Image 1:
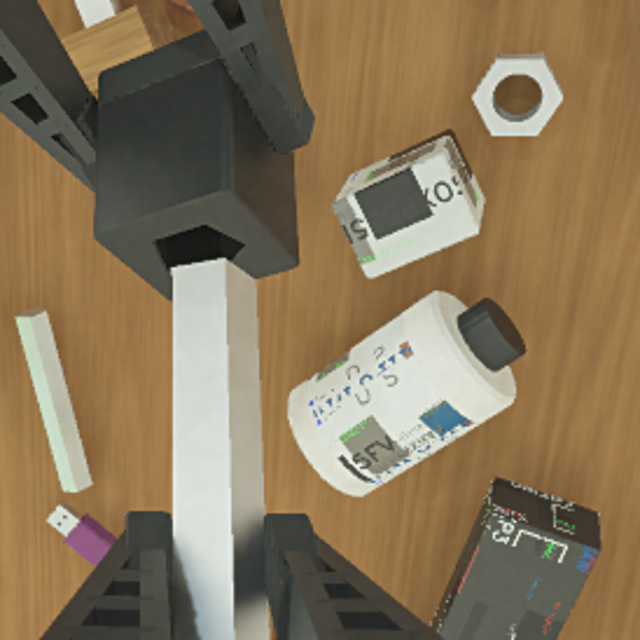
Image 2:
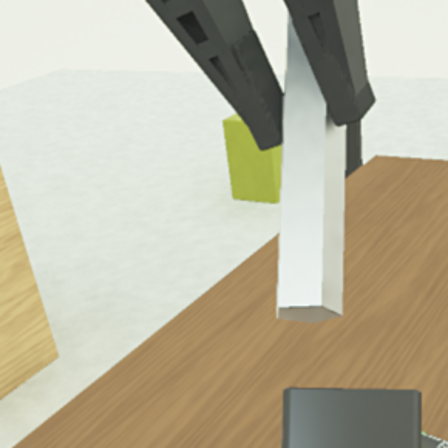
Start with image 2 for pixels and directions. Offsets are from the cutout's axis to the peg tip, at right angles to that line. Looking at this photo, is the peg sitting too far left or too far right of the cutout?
It's sitting too far left.

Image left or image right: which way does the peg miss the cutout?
Image left

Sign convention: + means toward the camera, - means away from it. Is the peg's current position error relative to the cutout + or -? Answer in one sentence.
The error is +.

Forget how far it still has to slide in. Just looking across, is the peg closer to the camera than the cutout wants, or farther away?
closer
